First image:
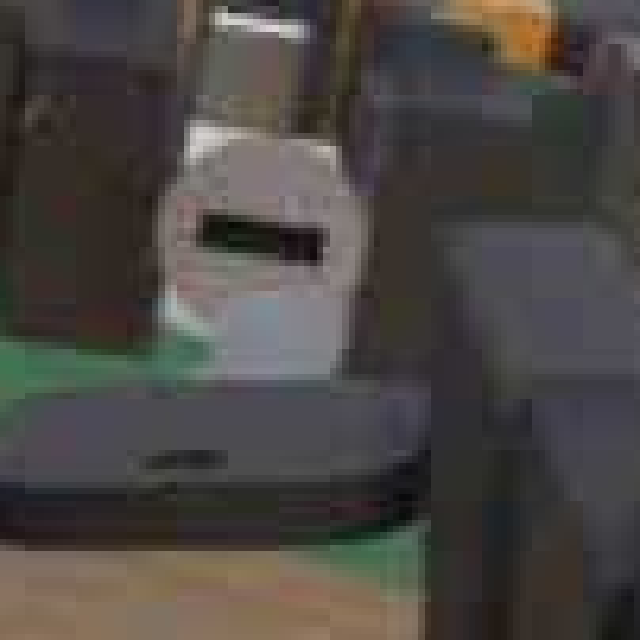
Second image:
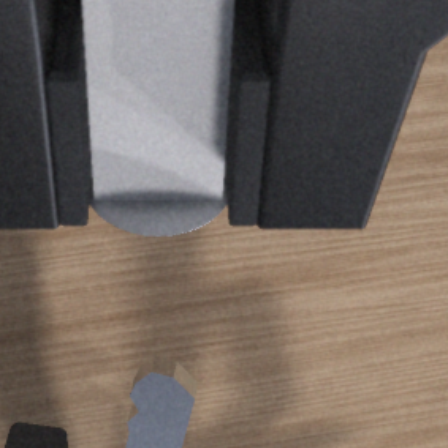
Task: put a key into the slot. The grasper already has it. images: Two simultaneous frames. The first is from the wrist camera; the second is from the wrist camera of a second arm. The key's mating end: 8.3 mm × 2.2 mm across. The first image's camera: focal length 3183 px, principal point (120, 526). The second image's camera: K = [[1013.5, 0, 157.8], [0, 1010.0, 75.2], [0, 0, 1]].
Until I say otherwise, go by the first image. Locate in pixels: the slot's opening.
(261, 238)
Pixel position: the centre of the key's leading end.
(283, 307)
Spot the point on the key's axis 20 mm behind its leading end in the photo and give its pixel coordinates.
(246, 378)
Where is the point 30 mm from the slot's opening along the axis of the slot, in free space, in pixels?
(269, 331)
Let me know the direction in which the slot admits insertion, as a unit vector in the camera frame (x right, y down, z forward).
[0.03, -0.27, 0.96]
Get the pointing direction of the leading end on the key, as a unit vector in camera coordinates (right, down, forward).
[0.15, -0.26, 0.95]
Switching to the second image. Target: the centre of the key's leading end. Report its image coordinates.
(164, 366)
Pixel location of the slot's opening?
(158, 177)
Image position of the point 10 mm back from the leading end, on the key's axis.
(153, 414)
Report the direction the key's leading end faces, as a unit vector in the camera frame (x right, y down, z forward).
[0.12, -0.75, -0.65]
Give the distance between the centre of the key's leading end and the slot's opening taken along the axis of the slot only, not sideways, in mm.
28.8
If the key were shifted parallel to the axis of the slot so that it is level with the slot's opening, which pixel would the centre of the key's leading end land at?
(165, 188)
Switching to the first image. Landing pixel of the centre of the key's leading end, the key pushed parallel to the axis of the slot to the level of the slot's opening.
(274, 221)
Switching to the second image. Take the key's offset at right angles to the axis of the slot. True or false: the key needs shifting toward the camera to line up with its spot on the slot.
False
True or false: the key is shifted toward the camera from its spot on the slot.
True
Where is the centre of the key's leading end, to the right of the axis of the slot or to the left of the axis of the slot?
right
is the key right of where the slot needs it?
yes
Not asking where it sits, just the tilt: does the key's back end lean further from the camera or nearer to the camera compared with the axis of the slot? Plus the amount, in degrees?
0°
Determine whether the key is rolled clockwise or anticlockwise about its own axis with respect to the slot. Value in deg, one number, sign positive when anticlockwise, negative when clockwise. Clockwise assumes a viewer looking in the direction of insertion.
12
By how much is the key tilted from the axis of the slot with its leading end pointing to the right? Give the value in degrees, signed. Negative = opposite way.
7
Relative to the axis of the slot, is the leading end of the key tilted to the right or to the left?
right
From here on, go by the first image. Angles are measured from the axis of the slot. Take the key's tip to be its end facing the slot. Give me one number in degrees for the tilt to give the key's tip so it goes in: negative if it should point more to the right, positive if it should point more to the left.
+7°
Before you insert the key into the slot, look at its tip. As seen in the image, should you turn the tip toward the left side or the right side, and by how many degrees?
The left side, 7 degrees
